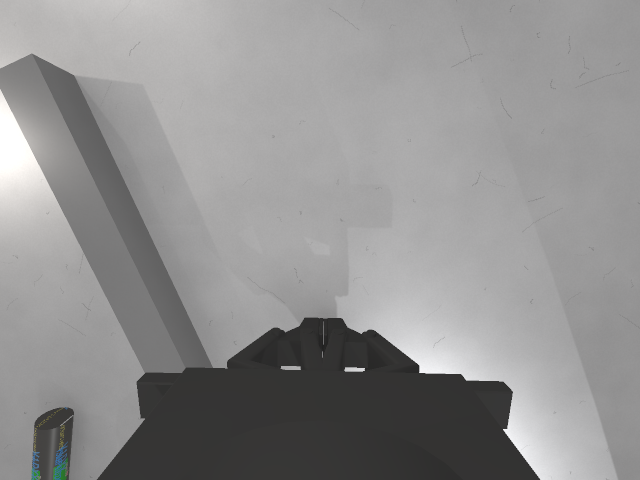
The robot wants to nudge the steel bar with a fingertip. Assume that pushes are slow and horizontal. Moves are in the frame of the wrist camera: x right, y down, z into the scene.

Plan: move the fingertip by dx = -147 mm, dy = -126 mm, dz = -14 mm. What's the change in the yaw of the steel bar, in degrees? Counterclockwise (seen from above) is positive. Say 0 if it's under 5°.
16
